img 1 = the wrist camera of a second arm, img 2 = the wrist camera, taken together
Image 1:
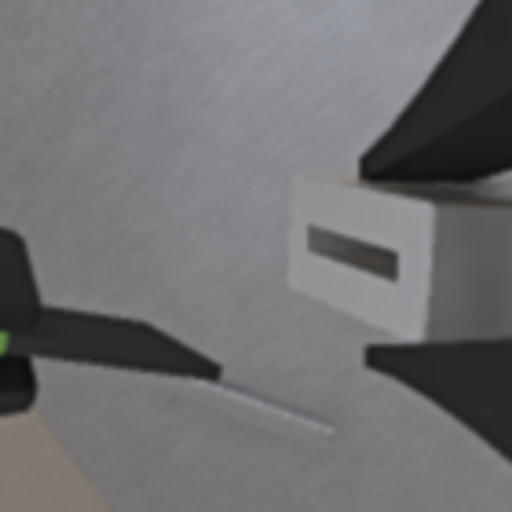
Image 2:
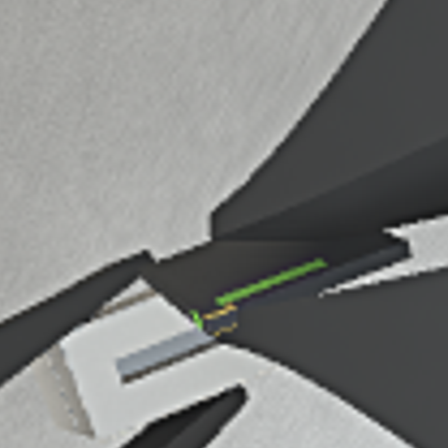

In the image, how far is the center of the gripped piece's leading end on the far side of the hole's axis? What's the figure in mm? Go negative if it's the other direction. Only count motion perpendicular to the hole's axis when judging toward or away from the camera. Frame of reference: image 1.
+5
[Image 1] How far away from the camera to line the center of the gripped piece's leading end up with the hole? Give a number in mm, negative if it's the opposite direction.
-5
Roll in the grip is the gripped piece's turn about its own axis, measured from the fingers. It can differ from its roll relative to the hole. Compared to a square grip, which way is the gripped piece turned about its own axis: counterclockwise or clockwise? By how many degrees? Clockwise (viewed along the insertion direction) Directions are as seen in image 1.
Counterclockwise, 20°
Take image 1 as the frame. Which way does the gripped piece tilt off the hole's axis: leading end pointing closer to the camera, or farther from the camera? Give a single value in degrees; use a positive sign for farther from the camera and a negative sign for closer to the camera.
+8
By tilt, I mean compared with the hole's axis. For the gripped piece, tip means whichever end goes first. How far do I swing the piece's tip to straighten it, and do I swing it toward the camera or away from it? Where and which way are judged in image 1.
8°, toward the camera
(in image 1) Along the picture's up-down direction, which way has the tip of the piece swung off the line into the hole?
Downward
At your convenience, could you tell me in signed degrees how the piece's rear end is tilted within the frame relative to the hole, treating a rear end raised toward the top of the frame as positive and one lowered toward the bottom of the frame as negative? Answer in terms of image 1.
+12°
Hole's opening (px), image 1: (349, 251)
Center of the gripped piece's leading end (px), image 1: (180, 350)
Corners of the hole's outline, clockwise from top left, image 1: (308, 223), (399, 252), (397, 283), (306, 250)
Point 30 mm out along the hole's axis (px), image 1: (128, 259)
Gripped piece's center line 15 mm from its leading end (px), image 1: (71, 333)
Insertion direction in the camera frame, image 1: [0.93, -0.06, 0.36]
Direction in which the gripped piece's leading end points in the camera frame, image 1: [0.86, 0.14, 0.49]
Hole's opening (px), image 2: (197, 340)
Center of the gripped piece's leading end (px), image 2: (225, 242)
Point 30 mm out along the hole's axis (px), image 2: (263, 335)
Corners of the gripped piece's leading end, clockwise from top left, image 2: (138, 267), (306, 203), (311, 218), (143, 282)
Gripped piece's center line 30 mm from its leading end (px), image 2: (303, 284)
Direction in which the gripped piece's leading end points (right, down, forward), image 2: [-0.17, -0.21, 0.96]
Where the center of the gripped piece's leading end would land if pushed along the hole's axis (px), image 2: (181, 256)
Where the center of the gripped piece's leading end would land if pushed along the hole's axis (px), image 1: (336, 339)
